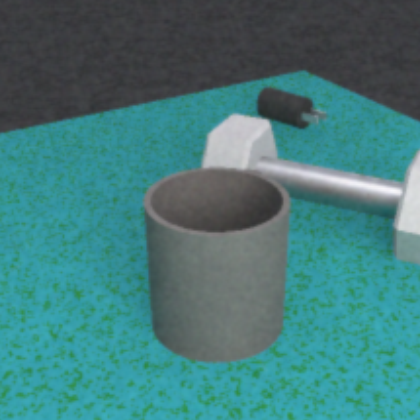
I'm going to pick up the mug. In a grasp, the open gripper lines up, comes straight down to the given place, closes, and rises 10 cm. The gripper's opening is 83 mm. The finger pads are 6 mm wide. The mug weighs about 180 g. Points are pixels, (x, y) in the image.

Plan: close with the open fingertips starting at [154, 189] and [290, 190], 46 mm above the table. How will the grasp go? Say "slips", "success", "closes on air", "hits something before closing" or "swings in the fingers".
closes on air
